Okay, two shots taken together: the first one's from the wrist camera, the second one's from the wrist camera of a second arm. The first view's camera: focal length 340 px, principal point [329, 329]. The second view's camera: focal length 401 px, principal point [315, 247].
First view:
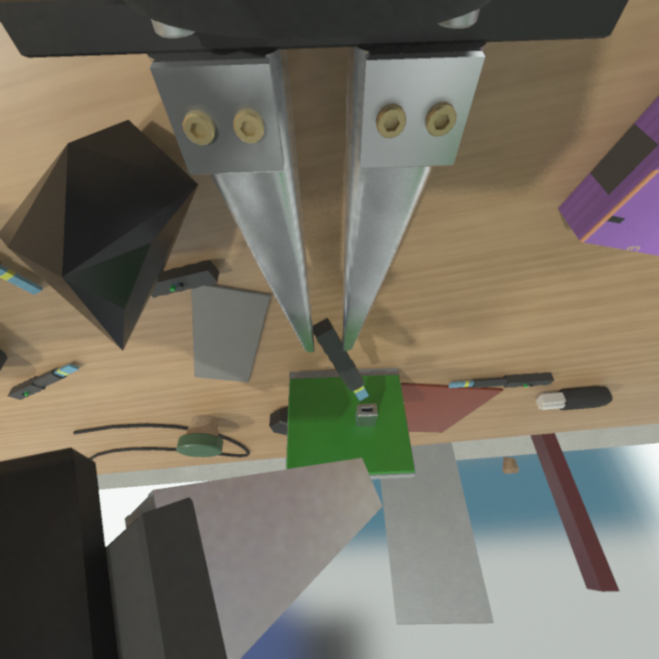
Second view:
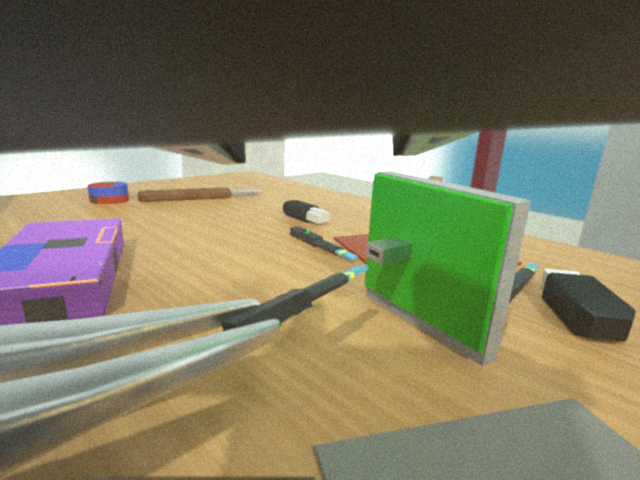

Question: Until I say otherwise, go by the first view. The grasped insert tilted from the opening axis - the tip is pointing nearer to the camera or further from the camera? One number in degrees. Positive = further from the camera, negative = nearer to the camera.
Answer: 4
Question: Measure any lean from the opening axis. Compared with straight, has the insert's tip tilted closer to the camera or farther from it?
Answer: Farther from the camera.
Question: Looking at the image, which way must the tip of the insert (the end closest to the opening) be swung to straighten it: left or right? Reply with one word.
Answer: left
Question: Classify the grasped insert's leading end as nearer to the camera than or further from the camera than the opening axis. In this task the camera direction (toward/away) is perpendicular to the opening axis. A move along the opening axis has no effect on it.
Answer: further
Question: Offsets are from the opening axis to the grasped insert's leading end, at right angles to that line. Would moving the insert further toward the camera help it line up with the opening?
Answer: Yes
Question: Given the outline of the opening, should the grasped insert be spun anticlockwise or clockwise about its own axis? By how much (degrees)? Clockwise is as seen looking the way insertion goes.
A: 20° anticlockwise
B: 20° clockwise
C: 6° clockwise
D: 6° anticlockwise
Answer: B
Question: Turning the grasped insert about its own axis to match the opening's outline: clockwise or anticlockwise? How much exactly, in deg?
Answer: clockwise, 20°
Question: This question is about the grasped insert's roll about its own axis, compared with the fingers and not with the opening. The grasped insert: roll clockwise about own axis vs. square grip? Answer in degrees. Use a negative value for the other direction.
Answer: -20
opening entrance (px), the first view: [367, 409]
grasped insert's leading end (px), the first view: [363, 397]
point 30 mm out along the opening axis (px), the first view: [372, 385]
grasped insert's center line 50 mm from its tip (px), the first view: [335, 349]
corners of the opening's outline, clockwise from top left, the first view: [361, 407], [372, 407], [373, 411], [361, 411]
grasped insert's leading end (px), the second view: [363, 267]
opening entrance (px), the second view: [373, 253]
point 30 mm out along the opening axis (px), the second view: [312, 266]
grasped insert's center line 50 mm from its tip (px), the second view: [273, 311]
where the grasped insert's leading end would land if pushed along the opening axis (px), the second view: [376, 264]
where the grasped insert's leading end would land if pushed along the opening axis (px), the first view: [362, 402]
